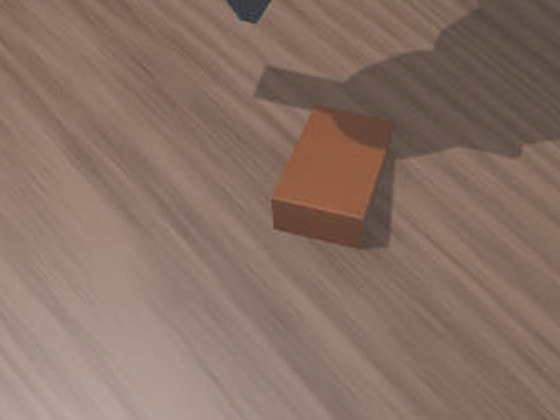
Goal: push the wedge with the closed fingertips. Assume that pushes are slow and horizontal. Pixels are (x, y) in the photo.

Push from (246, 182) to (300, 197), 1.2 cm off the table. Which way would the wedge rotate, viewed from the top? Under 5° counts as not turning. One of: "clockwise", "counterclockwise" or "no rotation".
counterclockwise

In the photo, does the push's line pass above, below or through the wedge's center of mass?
Below it

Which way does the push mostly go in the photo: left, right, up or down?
right
